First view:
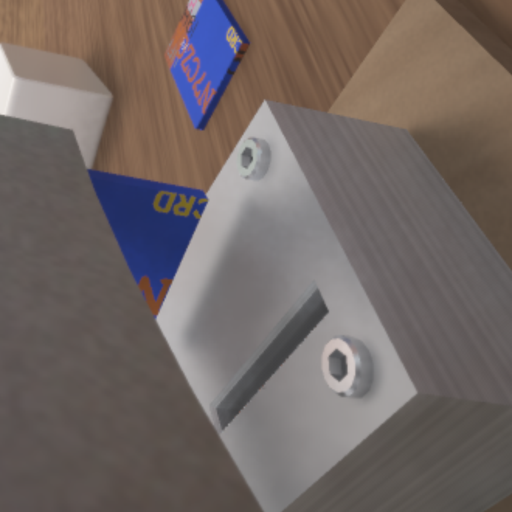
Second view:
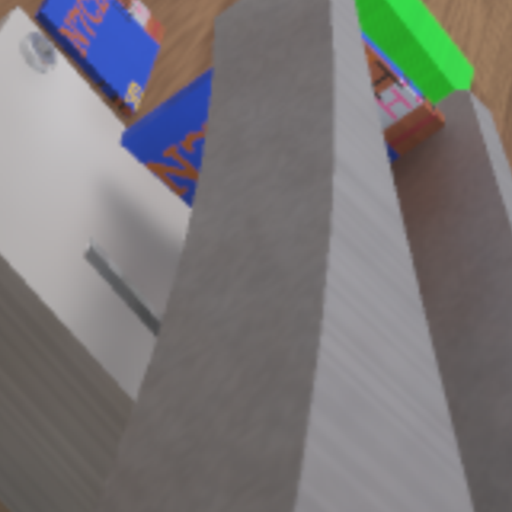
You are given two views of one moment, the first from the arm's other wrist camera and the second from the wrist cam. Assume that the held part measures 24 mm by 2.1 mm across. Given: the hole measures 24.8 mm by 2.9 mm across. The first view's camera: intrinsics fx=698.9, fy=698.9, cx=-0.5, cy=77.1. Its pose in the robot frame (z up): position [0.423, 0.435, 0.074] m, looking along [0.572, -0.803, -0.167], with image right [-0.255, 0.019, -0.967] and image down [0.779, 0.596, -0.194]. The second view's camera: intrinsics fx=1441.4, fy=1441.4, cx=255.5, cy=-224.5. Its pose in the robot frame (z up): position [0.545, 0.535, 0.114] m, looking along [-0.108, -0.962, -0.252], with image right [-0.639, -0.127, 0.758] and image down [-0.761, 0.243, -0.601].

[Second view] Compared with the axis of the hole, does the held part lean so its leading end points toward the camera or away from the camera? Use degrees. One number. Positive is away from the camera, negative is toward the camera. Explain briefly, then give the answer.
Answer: If it were straight, the held part would be seen about 64° from end-on
It's seen about 64° from end-on
Its back end leans 64 - 64 = 0°
Answer: 0

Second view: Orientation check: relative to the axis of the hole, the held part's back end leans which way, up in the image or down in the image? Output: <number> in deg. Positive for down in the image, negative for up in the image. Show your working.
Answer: Leading end at [184, 198]
30 mm back along its center line: [371, 66]
If it were straight, that would be at [370, 66]
The difference has a component of 0.9 px down in the image
At about 8.51 px/mm, that's 0.9 / 8.51 = 0.1 mm
Its back end leans asin(0.1 / 30) = 0° that way
Answer: 0

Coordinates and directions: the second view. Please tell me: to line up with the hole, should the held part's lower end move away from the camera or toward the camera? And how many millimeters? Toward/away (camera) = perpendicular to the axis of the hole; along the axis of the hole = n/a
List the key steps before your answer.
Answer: The second view: leading end at [184, 198], hole at [160, 327]
The first view: leading end at [175, 267], hole at [262, 364]
Let g be the gap along the axis, d the offset away from the second view's camera, and s the offset downward in the second view
s ≈ -10.8 mm
In the second view it looks 10.5 mm out along the axis: 0.87 g + 0.5 d + 0.02 s = 10.5
In the first view it looks -10.7 mm across the axis (down is positive): -0.97 d - 0.25 s = -10.7
Solving: g = 4.4 mm, d = 13.8 mm
Answer: toward, 13.8 mm

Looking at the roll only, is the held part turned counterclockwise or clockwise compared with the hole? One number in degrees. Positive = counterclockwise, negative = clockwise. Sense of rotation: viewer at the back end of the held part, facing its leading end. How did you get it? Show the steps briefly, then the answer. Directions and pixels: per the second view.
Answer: Across its leading end, its midline runs from [119, 139] to [246, 254]
Matched to the hole, that would run from [122, 127] to [245, 267]
So it's rolled about 12° counterclockwise
Answer: 12
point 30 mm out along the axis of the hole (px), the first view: [6, 328]
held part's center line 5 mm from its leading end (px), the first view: [140, 262]
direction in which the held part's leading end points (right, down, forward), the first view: [0.97, 0.20, 0.17]
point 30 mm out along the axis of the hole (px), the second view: [362, 189]
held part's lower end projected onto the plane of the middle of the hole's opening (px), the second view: [158, 216]
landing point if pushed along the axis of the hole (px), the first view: [205, 272]
